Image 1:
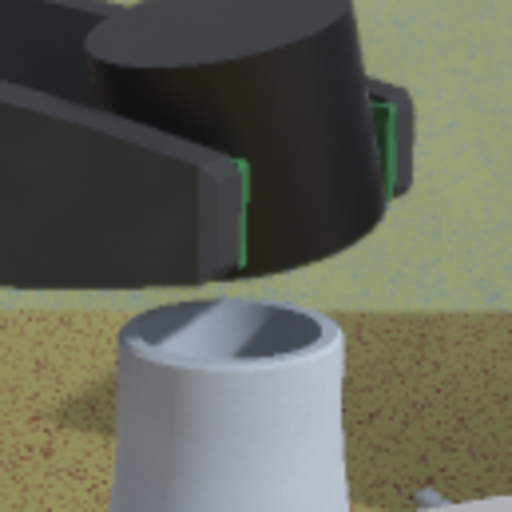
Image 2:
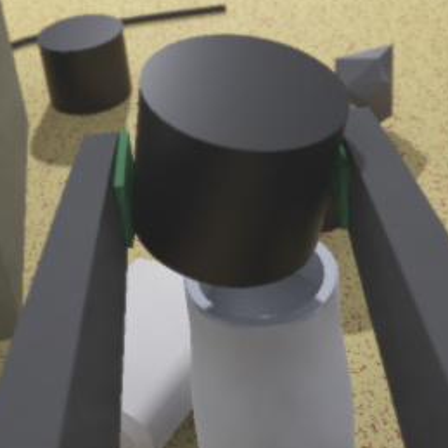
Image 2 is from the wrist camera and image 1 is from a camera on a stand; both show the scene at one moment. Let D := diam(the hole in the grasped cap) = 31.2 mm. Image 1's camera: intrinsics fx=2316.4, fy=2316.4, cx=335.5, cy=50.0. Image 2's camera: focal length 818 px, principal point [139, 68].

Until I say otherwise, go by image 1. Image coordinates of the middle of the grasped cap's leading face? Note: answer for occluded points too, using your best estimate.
[257, 225]
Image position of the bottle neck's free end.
[230, 330]
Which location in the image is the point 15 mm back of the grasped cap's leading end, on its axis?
[237, 119]
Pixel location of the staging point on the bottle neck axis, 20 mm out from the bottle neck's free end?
[231, 181]
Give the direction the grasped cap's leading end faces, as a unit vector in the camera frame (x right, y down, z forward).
[0.16, 0.94, 0.31]
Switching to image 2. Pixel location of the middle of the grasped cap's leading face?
[223, 217]
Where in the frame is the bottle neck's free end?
[259, 271]
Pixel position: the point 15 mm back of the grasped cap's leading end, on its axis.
[233, 152]
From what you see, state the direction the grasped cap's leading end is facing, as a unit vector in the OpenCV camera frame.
[-0.06, 0.85, 0.53]
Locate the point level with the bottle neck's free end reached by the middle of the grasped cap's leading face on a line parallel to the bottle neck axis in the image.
[230, 272]
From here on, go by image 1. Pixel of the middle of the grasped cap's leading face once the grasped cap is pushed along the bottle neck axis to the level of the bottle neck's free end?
[256, 319]
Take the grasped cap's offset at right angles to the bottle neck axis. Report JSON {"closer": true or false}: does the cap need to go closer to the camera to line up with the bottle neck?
{"closer": true}
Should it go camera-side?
Yes.
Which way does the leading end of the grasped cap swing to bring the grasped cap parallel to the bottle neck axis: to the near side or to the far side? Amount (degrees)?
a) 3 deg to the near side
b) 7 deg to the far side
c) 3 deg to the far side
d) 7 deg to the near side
d
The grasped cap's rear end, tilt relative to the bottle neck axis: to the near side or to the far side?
near side
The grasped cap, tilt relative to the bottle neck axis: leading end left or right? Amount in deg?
10 deg right
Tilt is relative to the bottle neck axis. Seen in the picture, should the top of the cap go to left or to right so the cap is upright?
right
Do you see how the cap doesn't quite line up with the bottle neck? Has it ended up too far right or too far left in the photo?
It's ended up too far right.
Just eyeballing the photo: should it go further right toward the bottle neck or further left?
It should go further left.
